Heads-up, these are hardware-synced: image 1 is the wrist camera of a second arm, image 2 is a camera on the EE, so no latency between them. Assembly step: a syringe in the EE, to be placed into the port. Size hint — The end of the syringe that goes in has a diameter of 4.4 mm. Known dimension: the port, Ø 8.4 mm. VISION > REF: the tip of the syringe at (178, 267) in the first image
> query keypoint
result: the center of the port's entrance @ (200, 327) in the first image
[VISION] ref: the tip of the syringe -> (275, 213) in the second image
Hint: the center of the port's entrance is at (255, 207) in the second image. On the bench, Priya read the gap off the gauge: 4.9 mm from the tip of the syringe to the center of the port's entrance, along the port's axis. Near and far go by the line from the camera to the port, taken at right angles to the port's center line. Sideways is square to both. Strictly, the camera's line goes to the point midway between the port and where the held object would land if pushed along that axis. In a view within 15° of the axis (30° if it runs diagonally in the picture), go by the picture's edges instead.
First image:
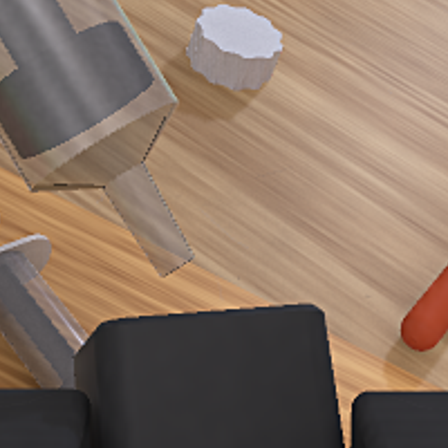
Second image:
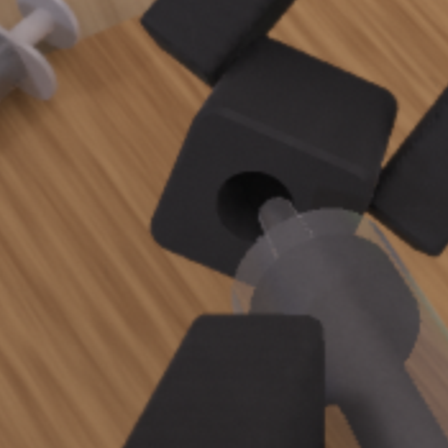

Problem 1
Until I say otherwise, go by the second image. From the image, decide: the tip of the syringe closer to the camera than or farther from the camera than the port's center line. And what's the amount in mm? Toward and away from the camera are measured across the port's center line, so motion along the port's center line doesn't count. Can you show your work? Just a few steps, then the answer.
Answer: The second image: tip at (275, 213), port at (255, 207)
The first image: tip at (178, 267), port at (200, 327)
Let g be the gap along the axis, d the offset away from the second image's camera, and s the offset to the right in the second image
s ≈ 2.2 mm
In the second image it looks -0.3 mm out along the axis: 0.5 g + 0.86 d - 0.01 s = -0.3
In the first image it looks 5.4 mm out along the axis: 0.99 g - 0.15 d + 0.04 s = 5.4
Solving: g = 4.9 mm, d = -3.2 mm
Answer: closer, 3.2 mm
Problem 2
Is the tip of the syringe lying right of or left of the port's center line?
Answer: right
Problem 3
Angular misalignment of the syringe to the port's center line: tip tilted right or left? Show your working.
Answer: Tip at (275, 213)
30 mm back along its center line: (379, 399)
If it were straight, that would be at (195, 391)
The difference has a component of 172.4 px right
At about 12.47 px/mm, that's 172.4 / 12.47 = 13.8 mm
Its tail end leans asin(13.8 / 30) = 27° that way, so its tip points left
Answer: left
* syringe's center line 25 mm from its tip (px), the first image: (35, 31)
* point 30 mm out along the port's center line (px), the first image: (166, 28)
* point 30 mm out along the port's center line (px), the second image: (173, 374)
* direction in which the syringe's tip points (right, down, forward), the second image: [-0.41, -0.38, 0.83]
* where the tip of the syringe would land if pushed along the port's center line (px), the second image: (285, 190)
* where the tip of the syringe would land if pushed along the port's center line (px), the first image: (184, 322)
